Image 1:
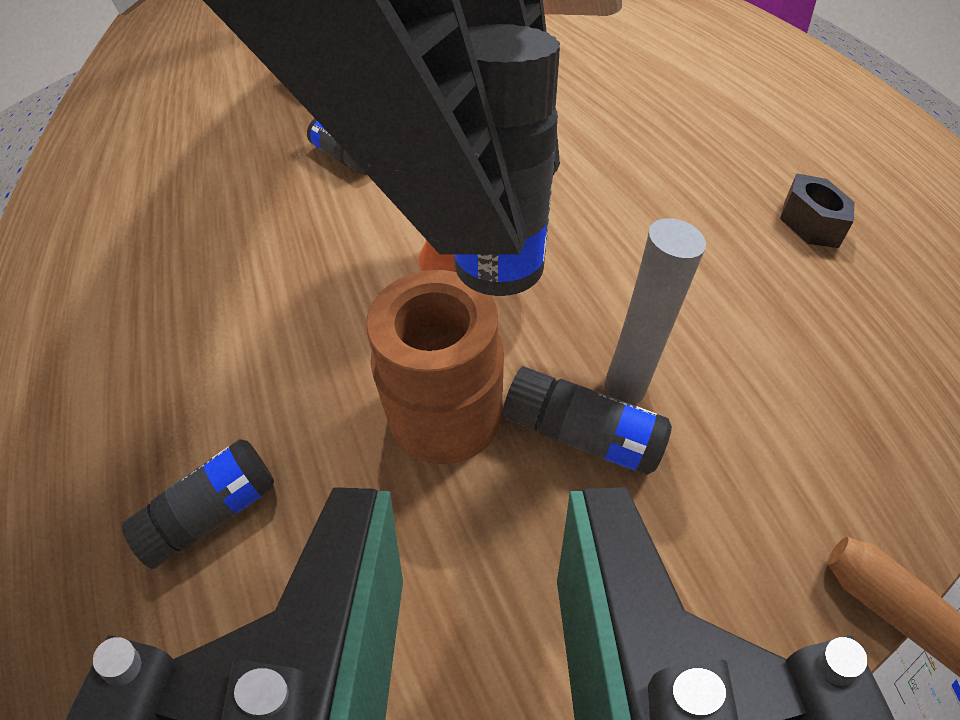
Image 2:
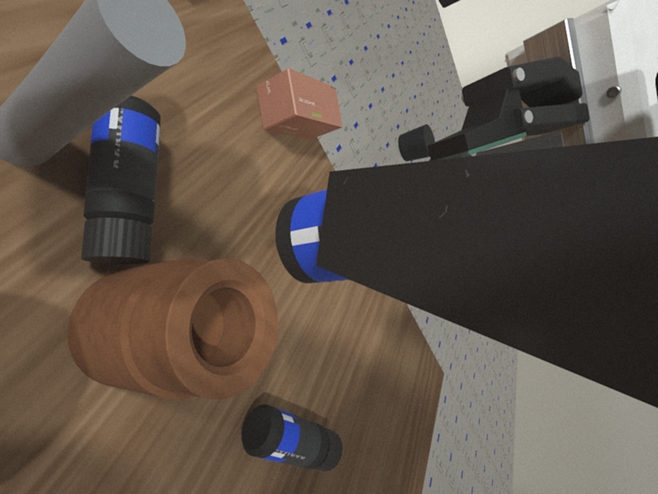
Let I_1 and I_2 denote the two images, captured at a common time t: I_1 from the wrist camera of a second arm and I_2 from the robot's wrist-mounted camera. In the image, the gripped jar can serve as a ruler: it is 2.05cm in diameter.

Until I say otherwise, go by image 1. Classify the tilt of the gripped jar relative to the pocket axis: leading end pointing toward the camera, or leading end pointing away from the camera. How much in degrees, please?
0.0 degrees
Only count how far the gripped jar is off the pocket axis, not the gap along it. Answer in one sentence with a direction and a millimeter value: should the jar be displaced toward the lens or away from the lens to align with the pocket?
It should be displaced 9 mm away from the lens.
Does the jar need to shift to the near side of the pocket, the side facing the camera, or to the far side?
far
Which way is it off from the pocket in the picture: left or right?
Right
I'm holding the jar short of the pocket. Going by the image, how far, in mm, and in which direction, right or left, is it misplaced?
18 mm, right
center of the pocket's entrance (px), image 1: [431, 315]
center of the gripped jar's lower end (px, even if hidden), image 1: [499, 269]
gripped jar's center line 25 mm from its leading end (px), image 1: [500, 181]
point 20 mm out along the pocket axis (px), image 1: [424, 264]
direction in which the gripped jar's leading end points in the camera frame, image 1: [0.02, 0.58, 0.81]
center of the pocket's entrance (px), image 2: [231, 326]
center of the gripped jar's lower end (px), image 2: [299, 241]
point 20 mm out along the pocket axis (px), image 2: [284, 326]
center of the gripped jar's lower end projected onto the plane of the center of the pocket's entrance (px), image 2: [230, 253]
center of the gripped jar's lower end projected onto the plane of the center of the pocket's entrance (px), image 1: [498, 337]
